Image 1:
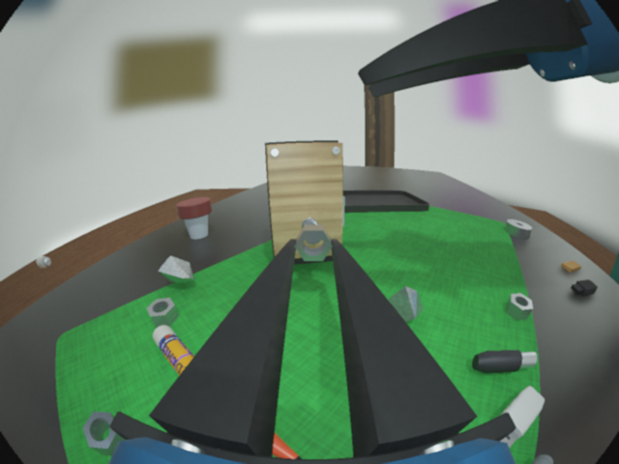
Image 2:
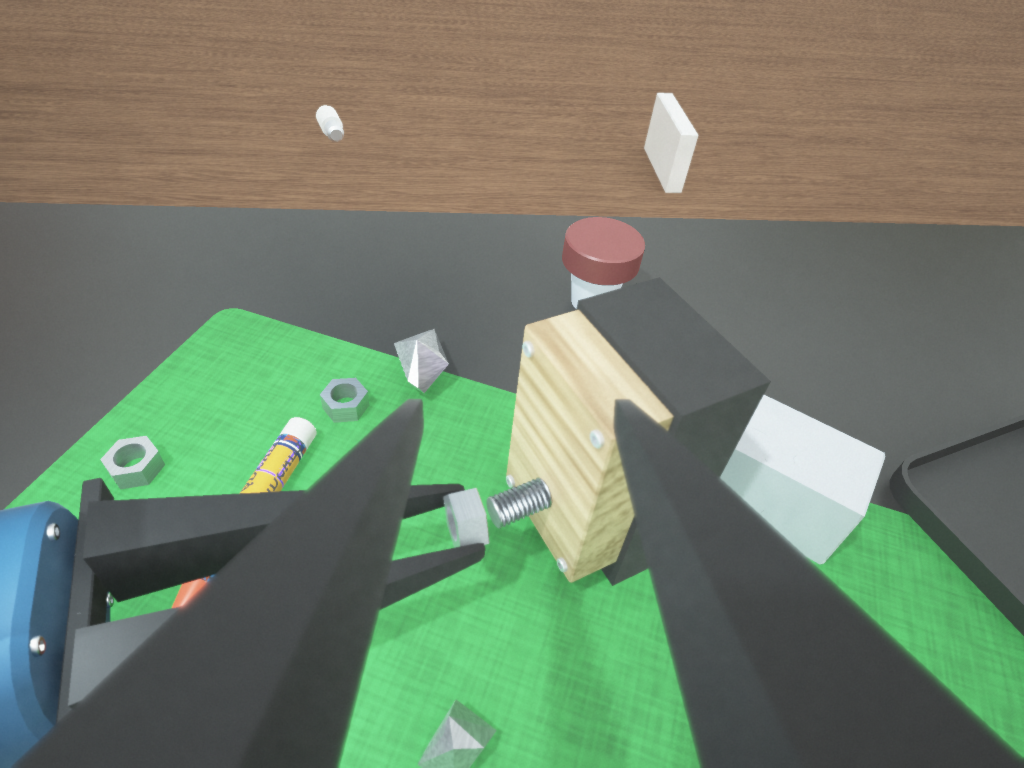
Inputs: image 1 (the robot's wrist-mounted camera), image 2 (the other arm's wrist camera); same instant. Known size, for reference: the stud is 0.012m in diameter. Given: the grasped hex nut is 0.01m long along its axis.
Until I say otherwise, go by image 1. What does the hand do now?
Tilt the grasped hex nut's tail end 8 deg right and 3 deg away from the camera, pivoting on its leading end. Move the grasped hex nut 0.9 mm right. Then guide it straight on.
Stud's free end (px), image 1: [313, 236]
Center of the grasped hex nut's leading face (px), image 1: [313, 239]
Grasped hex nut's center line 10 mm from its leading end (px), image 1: [313, 246]
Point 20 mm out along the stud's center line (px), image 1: [319, 249]
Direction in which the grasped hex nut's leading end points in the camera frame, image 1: [0.02, -0.36, 0.93]
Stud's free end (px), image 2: [493, 513]
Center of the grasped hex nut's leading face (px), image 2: [479, 516]
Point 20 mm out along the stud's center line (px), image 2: [440, 534]
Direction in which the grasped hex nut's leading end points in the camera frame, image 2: [0.94, -0.18, 0.29]
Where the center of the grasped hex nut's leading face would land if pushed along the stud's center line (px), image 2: [491, 511]
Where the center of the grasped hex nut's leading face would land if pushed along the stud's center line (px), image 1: [312, 236]
